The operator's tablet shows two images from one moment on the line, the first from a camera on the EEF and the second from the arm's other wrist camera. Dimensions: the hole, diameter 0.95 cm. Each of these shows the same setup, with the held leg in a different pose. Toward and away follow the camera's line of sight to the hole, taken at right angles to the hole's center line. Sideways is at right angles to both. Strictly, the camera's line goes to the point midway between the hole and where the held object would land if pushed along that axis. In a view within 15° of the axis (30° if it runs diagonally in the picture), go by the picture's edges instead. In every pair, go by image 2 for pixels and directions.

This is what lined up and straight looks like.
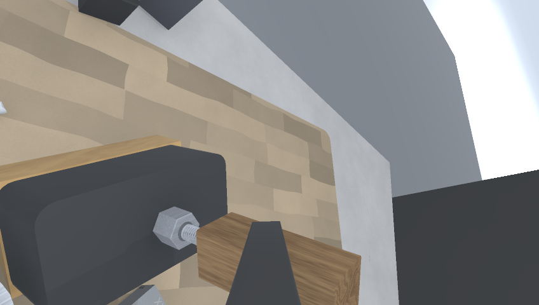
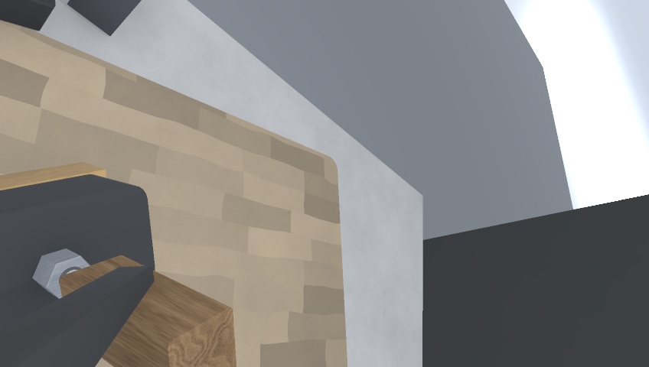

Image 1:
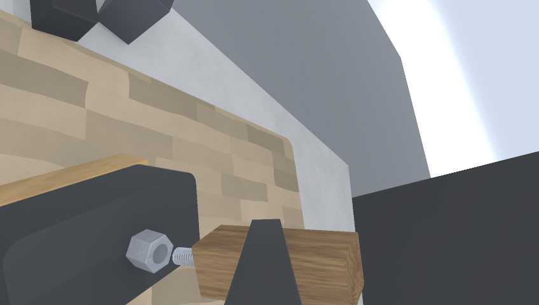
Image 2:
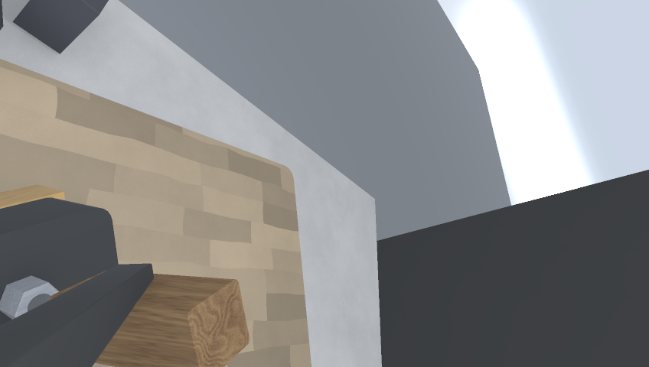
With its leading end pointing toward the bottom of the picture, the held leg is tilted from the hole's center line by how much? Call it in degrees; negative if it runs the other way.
+8

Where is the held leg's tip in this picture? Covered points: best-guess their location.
[56, 307]

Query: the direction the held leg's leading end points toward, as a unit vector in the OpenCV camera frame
[-0.89, 0.07, 0.46]

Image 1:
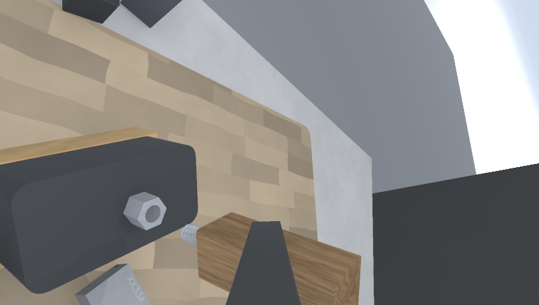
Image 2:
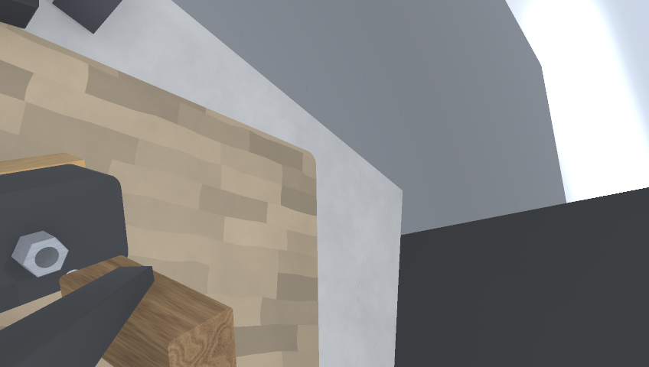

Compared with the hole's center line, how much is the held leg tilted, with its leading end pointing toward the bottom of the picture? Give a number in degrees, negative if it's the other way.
+1

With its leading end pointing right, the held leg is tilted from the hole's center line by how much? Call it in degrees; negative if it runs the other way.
0

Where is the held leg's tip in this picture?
[72, 279]

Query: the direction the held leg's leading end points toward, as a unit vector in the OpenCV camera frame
[-0.81, -0.13, 0.58]

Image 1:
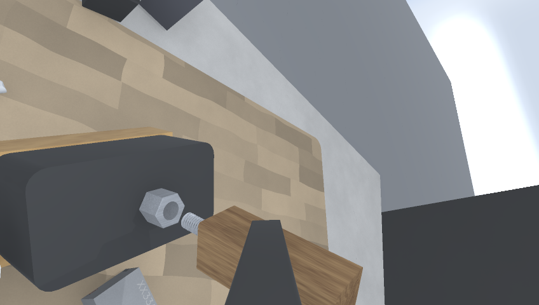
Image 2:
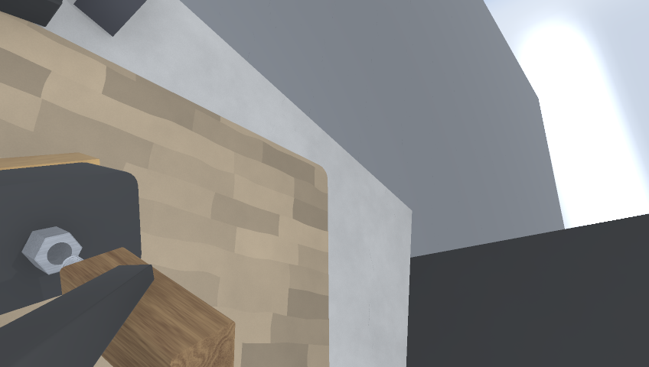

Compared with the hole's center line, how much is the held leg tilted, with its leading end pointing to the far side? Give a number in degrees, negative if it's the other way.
-5

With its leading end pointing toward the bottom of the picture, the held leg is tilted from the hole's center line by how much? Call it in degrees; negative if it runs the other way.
-5

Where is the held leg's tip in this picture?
[71, 264]

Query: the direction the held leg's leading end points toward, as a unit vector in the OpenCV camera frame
[-0.80, -0.25, 0.55]

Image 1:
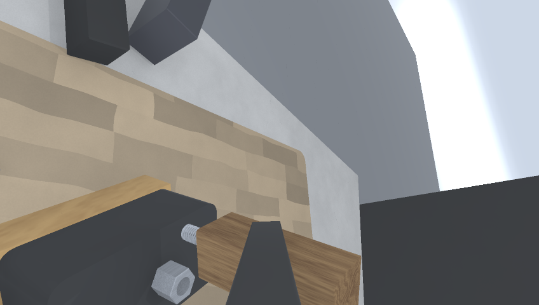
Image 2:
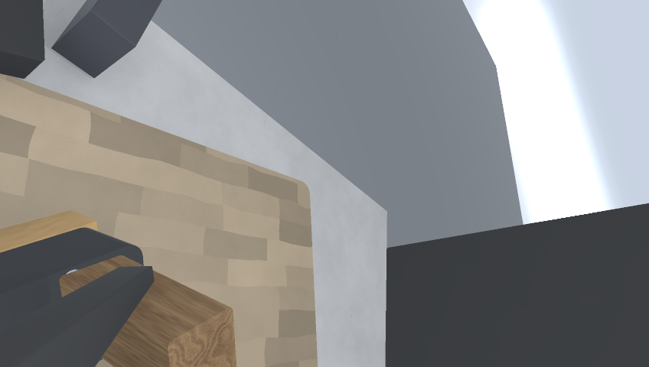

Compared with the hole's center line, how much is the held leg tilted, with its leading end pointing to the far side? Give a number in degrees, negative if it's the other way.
+5

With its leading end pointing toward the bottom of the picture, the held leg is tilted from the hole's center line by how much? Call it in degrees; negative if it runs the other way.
-2

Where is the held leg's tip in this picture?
[72, 279]

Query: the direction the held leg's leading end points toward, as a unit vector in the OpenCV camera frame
[-0.81, -0.13, 0.58]

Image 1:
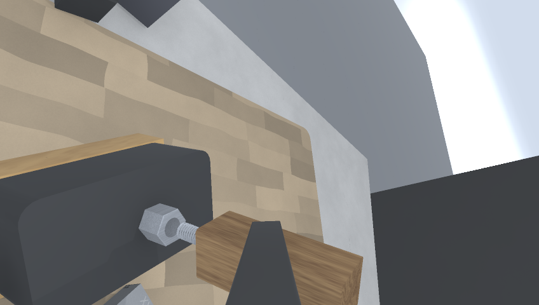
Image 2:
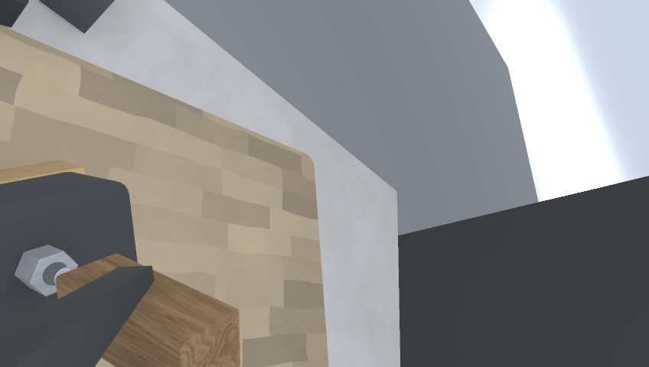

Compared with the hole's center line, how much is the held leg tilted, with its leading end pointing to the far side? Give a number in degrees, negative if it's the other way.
-2

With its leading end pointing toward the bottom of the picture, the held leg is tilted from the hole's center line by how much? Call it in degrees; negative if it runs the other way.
-2

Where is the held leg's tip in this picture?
[64, 276]

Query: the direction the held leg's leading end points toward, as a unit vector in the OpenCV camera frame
[-0.84, -0.17, 0.51]
